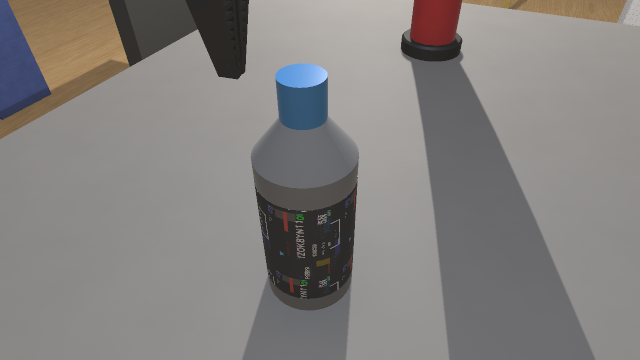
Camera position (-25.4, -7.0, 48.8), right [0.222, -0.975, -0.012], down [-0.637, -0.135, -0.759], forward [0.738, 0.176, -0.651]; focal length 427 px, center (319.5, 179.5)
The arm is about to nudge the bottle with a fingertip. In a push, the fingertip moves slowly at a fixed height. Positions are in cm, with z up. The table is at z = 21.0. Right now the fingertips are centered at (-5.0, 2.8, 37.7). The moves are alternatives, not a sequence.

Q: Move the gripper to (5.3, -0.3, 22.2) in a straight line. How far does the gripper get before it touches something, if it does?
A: About 9.1 cm

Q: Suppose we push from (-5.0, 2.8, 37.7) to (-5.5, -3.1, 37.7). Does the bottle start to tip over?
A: Yes.

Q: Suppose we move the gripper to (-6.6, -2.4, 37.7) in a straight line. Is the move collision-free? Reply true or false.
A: false

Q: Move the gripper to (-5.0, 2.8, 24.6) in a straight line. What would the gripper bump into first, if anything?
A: The bottle
